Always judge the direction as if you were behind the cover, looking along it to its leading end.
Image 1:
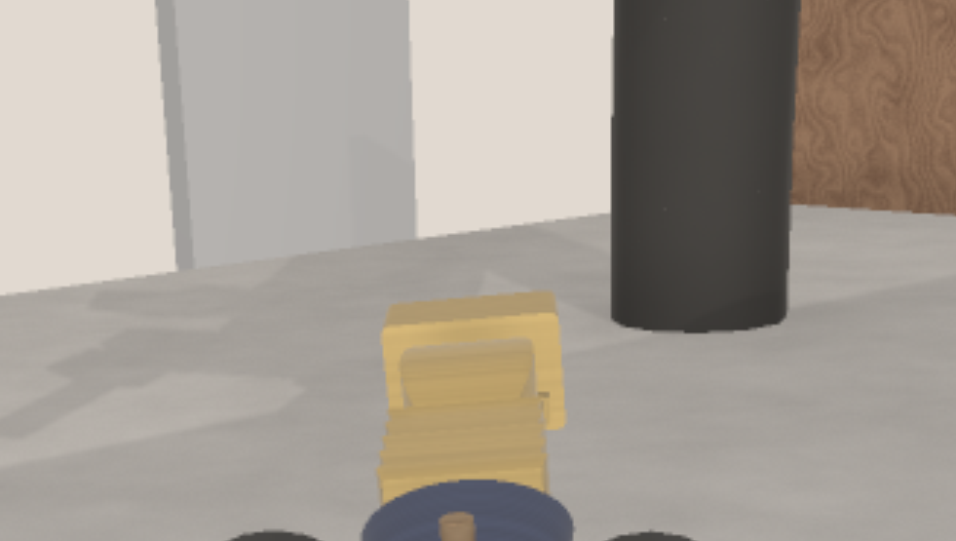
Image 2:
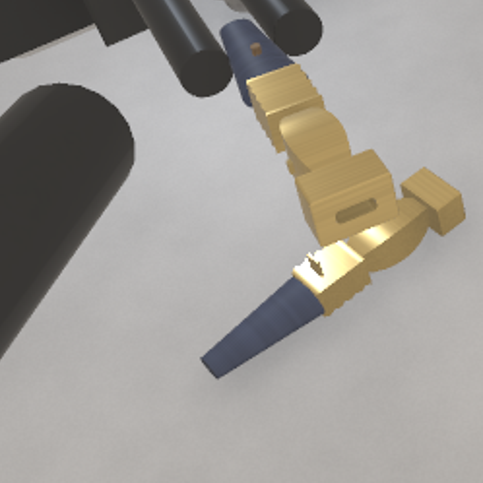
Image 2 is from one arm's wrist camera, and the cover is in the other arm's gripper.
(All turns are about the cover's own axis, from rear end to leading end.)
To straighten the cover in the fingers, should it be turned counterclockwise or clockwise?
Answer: Clockwise
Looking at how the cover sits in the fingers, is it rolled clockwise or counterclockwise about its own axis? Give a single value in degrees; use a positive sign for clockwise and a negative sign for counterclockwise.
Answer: -5
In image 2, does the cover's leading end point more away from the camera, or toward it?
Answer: Toward
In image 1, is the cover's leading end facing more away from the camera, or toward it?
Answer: Away
